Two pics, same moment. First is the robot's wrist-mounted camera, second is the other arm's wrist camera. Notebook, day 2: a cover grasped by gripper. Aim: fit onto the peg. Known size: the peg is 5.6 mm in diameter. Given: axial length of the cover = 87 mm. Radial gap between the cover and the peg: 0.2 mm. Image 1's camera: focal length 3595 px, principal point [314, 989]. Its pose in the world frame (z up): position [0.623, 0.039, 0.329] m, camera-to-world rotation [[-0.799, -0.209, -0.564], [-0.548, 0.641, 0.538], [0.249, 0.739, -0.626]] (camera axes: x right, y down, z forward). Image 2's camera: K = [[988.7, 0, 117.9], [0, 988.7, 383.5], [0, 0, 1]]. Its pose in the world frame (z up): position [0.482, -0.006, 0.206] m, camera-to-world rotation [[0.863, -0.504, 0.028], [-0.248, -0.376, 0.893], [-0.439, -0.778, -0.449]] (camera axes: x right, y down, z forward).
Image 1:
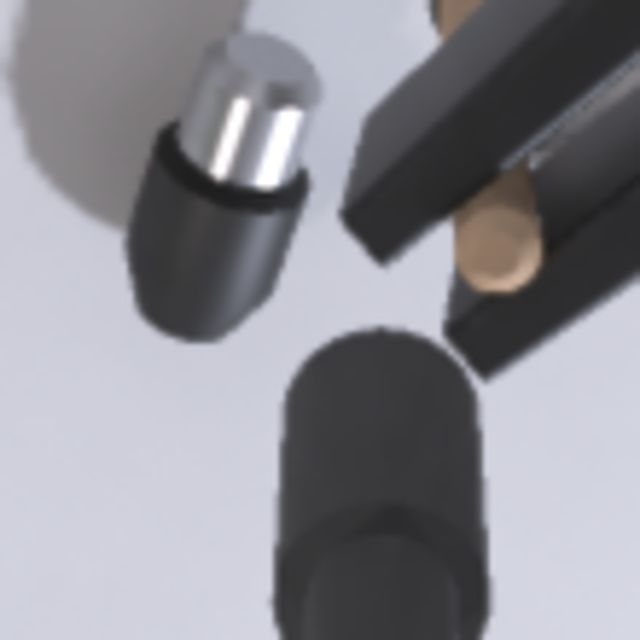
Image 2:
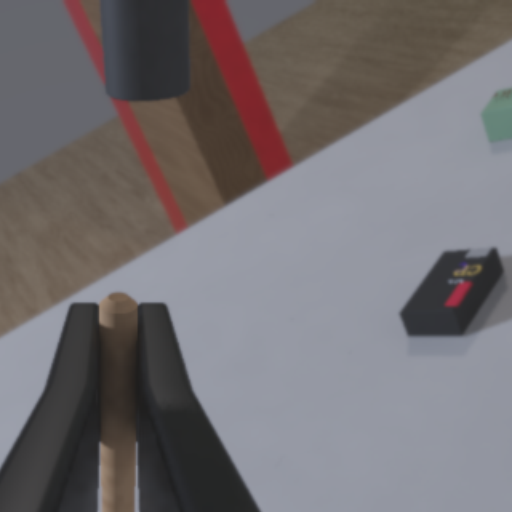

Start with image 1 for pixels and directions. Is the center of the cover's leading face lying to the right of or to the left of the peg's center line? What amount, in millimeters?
8 mm left
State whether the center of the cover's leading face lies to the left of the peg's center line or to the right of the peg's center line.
Left
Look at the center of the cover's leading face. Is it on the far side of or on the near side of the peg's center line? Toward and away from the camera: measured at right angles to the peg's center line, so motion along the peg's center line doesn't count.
Far side
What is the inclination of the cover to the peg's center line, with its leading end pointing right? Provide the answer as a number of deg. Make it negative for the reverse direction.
0.3
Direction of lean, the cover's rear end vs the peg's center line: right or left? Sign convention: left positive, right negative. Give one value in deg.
0.3
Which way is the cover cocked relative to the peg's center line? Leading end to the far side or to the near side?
Near side
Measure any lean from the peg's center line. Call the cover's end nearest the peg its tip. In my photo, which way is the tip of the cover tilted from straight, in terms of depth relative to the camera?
Toward the camera
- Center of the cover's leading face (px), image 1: [381, 418]
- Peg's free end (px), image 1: [498, 255]
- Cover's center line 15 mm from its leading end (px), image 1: [381, 530]
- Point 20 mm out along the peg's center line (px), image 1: [508, 354]
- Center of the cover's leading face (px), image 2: [148, 91]
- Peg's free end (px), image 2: [118, 296]
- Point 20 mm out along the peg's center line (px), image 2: [118, 163]
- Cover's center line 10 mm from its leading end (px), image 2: [144, 13]
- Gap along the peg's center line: 28 mm
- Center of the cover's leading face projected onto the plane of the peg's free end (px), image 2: [145, 276]
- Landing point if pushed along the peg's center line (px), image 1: [380, 275]
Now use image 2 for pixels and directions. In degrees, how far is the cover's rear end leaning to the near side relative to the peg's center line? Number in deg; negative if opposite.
-3.0
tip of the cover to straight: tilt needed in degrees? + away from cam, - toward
+3.0°
